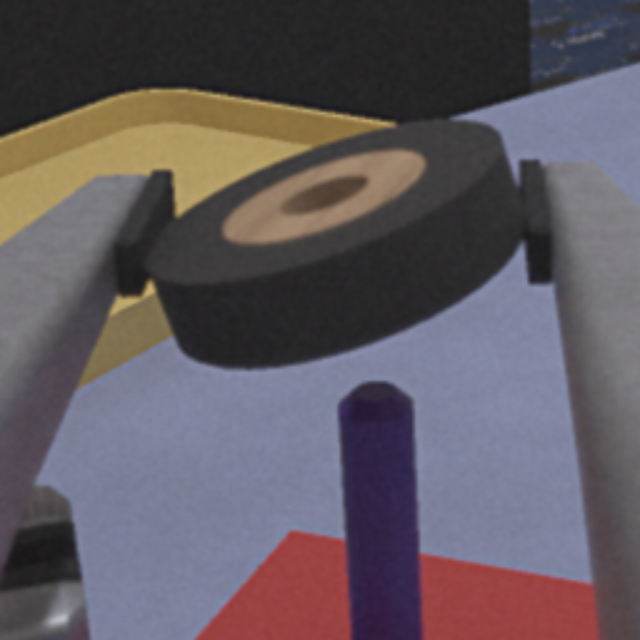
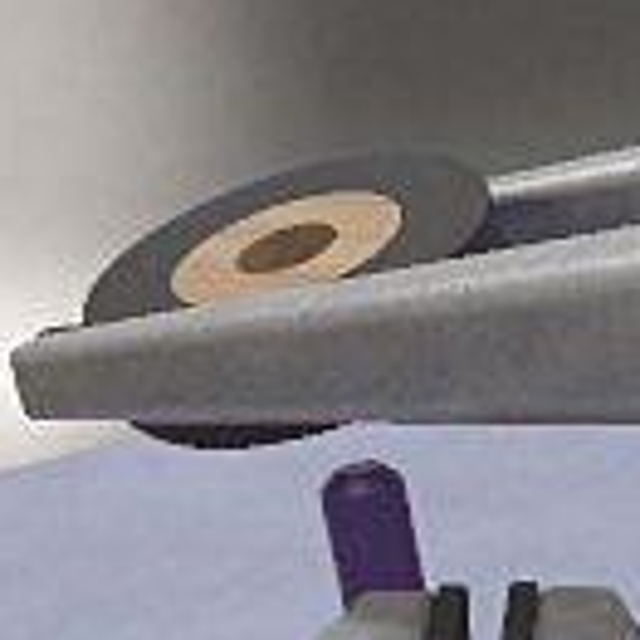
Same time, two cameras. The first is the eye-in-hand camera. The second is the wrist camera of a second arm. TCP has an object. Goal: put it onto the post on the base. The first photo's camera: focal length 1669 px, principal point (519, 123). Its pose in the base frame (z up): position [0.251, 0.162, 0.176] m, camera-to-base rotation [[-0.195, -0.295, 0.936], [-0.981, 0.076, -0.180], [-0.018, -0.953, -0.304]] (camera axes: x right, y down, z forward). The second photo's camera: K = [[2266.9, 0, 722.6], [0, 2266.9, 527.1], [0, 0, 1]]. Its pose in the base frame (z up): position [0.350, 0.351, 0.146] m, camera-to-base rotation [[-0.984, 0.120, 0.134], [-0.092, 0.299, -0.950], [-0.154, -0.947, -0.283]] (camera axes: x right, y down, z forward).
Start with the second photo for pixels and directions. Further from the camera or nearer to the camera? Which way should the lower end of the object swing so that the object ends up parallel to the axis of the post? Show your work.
If it were straight, the object would be seen about 80° from end-on
It's seen about 66° from end-on
Its top leans 80 - 66 = 14° nearer to the camera, so its lower end points further from the camera
So: Nearer

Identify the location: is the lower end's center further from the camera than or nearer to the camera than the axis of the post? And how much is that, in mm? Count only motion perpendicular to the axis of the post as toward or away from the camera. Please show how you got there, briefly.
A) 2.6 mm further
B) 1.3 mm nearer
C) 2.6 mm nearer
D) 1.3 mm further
The second photo: lower end at (321, 341), post at (357, 467)
The first photo: lower end at (355, 280), post at (375, 390)
Let g be the gap along the axis, d the offset away from the second photo's camera, and s the offset to the right in the second photo
s ≈ -0.9 mm
In the second photo it looks 12.1 mm out along the axis: 0.97 g + 0.23 d = 12.1
In the first photo it looks -1.5 mm across the axis (right is positive): 0.92 d + 0.38 s = -1.5
Solving: g = 12.8 mm, d = -1.3 mm
So: B

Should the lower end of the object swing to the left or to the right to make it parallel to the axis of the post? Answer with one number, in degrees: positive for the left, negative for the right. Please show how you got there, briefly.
Lower end at (321, 341)
10 mm back along its center line: (286, 246)
If it were straight, that would be at (299, 236)
The difference has a component of 15.4 px to the left
At about 11.08 px/mm, that's 15.4 / 11.08 = 1.4 mm
Its top leans asin(1.4 / 10) = 8° that way, so its lower end points to the right
So: 8
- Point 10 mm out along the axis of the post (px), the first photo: (370, 304)
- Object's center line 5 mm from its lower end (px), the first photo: (339, 237)
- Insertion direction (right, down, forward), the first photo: [0.02, 0.95, 0.30]
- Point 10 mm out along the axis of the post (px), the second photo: (336, 366)
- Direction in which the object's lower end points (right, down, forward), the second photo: [0.23, 0.82, 0.52]
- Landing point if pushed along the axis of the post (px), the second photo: (349, 472)
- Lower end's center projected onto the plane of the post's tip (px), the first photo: (360, 390)
